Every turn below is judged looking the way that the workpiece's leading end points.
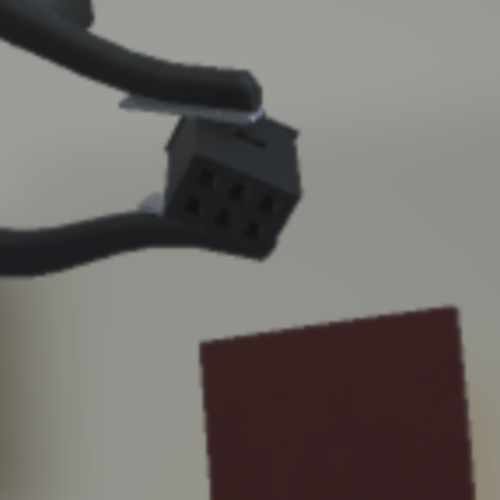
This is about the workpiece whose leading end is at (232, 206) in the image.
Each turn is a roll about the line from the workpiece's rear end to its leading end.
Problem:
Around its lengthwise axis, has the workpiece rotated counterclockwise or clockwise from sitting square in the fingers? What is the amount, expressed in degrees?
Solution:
32° counterclockwise
